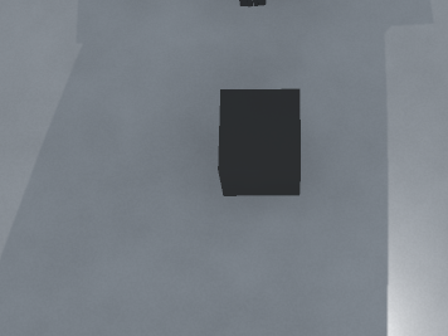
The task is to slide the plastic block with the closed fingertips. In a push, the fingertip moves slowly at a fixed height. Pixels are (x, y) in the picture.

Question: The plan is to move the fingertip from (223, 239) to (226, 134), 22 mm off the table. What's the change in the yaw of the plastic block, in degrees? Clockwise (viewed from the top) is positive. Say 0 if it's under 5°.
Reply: 30
